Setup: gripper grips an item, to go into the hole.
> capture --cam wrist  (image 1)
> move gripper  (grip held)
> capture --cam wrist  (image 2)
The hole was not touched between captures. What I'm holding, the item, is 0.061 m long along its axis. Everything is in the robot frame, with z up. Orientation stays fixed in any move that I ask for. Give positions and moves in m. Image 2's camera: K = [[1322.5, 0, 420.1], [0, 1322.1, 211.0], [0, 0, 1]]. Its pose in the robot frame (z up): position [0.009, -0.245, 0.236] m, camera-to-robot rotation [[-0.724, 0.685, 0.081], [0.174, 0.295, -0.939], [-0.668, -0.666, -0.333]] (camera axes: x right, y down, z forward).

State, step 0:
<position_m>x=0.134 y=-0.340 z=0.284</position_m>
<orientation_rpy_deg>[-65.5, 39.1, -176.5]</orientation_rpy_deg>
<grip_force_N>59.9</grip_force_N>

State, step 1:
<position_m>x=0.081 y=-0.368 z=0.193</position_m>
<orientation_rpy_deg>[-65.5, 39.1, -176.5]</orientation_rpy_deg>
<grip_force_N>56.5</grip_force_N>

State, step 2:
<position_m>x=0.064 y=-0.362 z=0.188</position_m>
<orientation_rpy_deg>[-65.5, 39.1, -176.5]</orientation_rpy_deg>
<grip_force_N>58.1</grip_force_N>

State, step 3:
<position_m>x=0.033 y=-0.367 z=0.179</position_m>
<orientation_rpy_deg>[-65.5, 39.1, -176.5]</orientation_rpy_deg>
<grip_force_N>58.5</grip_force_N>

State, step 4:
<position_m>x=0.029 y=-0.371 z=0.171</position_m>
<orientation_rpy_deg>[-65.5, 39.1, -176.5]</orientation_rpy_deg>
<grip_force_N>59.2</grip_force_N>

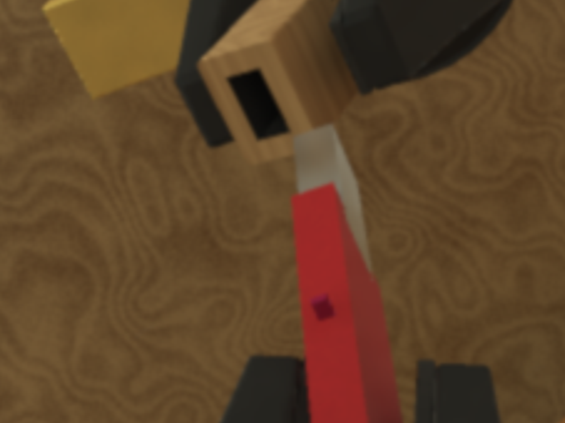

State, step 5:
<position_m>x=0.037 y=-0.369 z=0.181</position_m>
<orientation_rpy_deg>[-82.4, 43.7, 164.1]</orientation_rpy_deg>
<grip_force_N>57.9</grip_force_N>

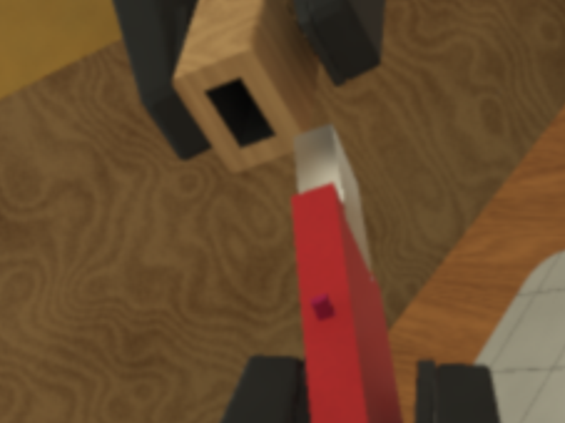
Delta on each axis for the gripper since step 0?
x=-0.097 y=-0.029 z=-0.103

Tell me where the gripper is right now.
x=0.037 y=-0.369 z=0.181

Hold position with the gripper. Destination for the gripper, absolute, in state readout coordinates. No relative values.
x=0.037 y=-0.369 z=0.181

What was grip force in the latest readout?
57.9 N
